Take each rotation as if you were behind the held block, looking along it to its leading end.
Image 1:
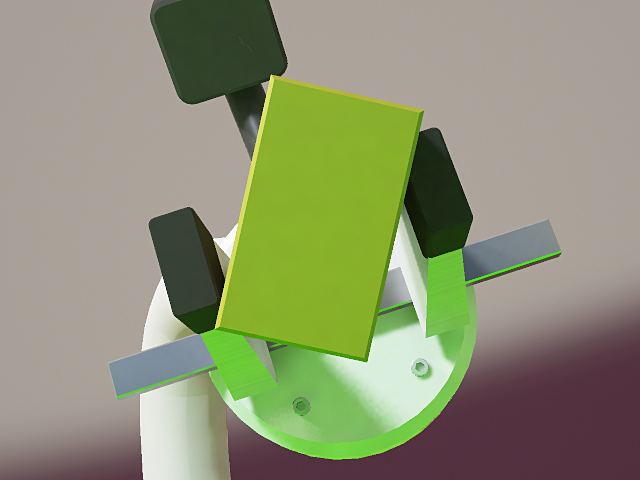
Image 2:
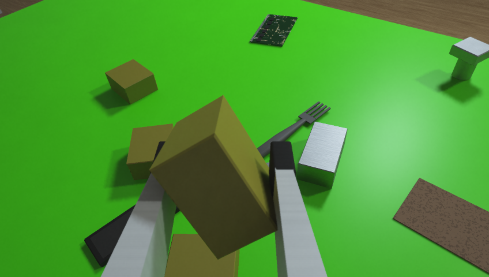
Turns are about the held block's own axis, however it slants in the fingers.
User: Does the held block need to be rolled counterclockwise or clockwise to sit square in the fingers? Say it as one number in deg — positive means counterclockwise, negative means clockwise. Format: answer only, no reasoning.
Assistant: -31
